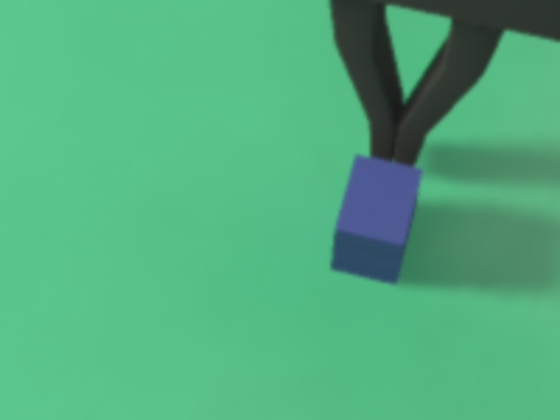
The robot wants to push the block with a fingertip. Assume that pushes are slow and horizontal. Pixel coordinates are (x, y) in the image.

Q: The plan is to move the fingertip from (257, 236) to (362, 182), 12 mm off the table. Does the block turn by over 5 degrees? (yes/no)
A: yes
